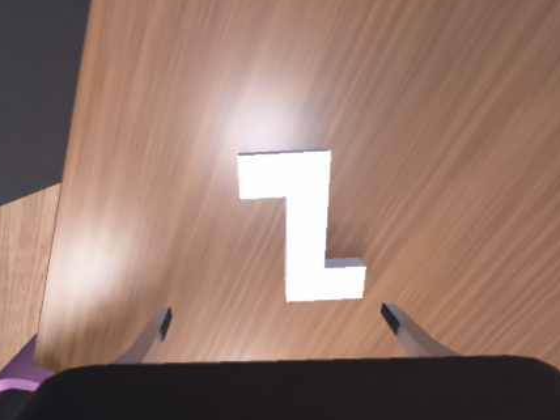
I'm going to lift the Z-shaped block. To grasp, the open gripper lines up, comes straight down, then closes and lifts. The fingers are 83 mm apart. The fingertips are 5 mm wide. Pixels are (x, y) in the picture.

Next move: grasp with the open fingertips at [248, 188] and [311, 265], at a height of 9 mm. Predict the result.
A finger hits the Z-shaped block on the way in.
